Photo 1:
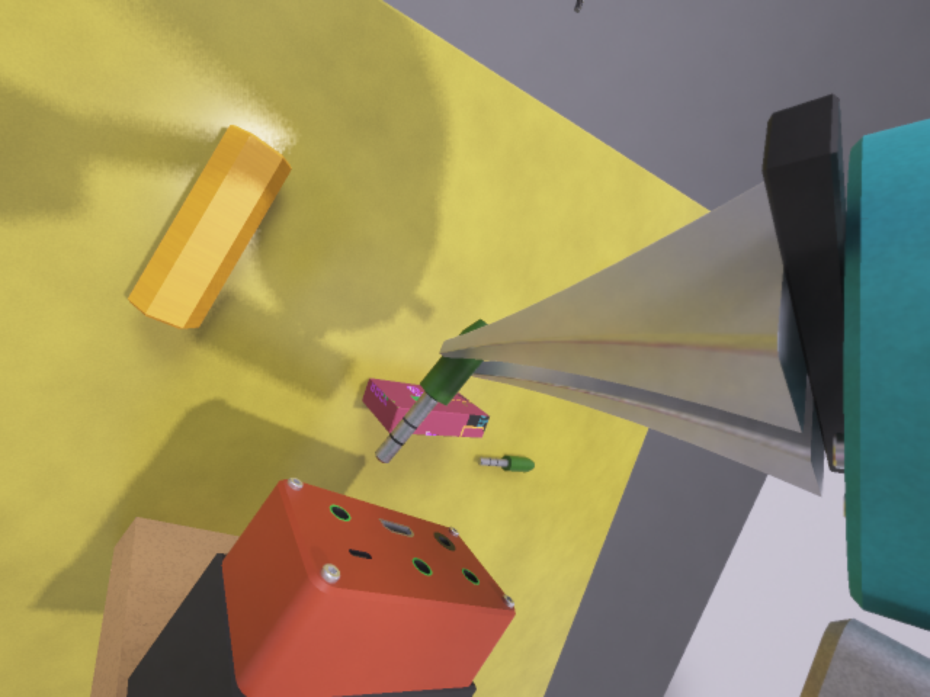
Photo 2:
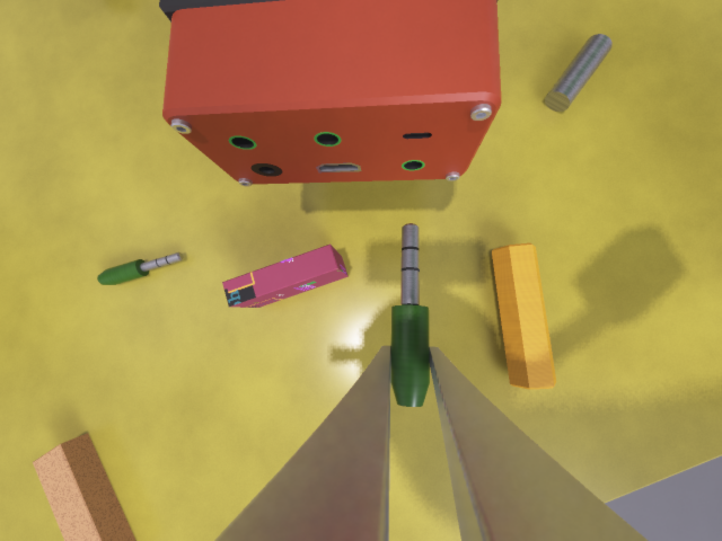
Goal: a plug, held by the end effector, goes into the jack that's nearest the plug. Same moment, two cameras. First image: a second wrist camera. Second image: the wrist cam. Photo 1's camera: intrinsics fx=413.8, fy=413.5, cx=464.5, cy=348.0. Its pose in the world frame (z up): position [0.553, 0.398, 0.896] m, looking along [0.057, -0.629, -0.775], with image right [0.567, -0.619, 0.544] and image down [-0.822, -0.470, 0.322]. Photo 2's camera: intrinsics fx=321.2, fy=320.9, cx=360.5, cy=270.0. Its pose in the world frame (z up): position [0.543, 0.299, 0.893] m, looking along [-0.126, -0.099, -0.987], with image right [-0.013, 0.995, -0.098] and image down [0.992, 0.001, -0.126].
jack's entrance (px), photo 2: x=413, y=165
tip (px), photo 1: x=380, y=459
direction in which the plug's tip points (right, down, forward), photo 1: [-0.63, 0.78, 0.02]
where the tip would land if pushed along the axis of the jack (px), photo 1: x=342, y=513
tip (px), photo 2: x=410, y=225
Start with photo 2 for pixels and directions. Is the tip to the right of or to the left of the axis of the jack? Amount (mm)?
1.2 mm left
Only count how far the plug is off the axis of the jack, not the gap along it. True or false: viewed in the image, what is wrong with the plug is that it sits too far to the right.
False
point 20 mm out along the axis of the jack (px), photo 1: x=373, y=465
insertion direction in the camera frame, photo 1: [-0.57, 0.82, -0.06]
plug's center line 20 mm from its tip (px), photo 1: x=415, y=415
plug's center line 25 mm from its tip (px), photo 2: x=410, y=293
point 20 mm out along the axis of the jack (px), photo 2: x=413, y=217
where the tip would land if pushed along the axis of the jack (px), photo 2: x=409, y=165
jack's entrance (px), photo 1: x=340, y=513
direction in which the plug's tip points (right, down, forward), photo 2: [0.04, -0.97, 0.23]
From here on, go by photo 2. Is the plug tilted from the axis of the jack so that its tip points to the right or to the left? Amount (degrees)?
0°
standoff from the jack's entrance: 23.1 mm
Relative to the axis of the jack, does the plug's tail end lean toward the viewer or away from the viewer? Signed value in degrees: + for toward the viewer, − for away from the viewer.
6
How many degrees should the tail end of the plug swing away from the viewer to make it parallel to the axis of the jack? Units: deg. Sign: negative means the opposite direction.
6
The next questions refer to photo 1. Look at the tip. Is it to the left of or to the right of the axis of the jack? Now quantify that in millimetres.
0.9 mm right
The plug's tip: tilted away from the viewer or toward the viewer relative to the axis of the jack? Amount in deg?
4° away
